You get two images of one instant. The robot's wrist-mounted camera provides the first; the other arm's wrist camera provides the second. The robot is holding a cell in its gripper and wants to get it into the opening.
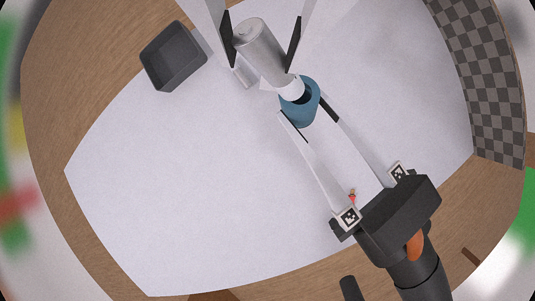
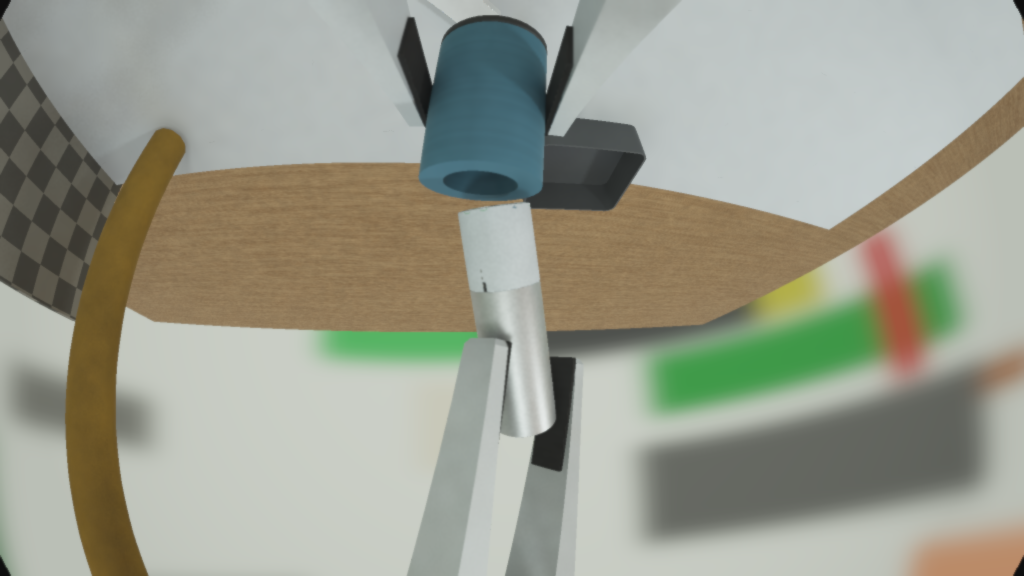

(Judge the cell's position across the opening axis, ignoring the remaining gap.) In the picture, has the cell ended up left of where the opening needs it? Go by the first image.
Yes

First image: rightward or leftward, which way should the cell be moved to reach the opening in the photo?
rightward

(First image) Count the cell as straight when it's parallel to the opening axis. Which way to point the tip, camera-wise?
Away from the camera.

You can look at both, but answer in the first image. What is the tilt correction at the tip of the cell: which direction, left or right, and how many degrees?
Left, 17.3°

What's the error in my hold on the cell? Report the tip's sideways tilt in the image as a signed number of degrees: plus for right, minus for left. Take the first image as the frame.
17.3°

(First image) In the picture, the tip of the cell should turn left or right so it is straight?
left
